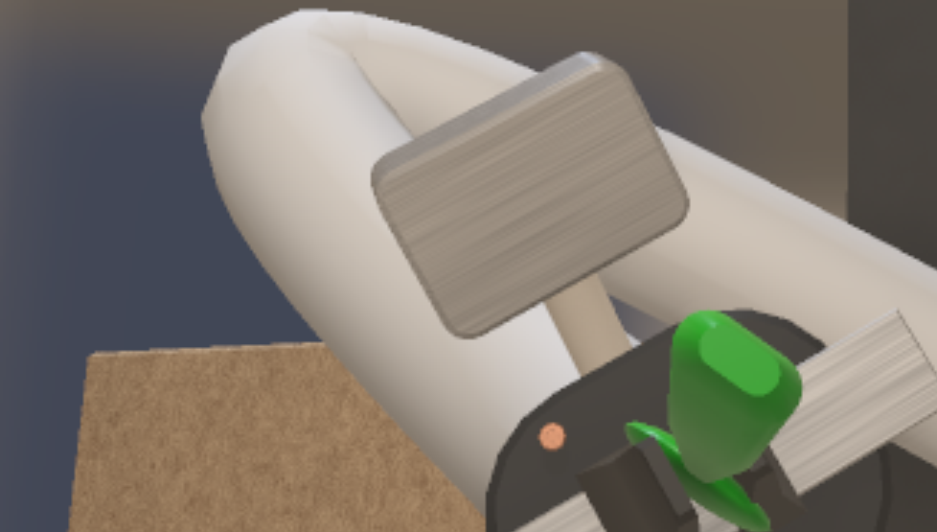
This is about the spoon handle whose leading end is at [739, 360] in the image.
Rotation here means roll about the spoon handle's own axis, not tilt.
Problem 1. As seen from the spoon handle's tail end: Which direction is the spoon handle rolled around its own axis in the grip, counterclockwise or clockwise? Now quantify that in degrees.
Clockwise, 25°

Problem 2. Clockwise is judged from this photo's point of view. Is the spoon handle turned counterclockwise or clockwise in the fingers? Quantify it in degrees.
Counterclockwise, 25°
